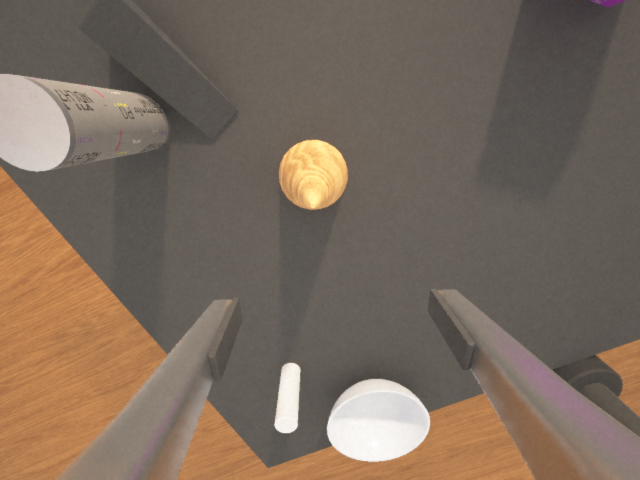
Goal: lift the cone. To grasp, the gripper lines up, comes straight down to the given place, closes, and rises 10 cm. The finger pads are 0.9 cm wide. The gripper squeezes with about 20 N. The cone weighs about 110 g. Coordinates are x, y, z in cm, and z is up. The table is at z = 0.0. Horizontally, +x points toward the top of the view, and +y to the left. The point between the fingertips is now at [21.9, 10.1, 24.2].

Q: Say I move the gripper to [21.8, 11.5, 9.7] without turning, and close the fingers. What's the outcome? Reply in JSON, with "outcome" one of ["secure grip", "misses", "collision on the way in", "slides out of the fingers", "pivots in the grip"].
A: {"outcome": "secure grip"}

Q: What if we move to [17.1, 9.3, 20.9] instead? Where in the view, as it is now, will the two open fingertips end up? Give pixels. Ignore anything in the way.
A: [281, 351] and [406, 345]

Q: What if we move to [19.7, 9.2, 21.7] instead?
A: [279, 319] and [420, 312]

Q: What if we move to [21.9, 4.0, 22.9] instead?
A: [416, 285] and [580, 278]

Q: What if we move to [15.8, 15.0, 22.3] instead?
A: [155, 399] and [289, 392]

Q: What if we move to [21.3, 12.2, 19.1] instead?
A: [222, 258] and [347, 252]

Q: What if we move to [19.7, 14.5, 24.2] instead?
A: [120, 364] and [294, 356]

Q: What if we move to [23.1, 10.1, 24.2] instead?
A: [237, 276] and [433, 267]

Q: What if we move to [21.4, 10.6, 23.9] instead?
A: [231, 318] and [410, 310]
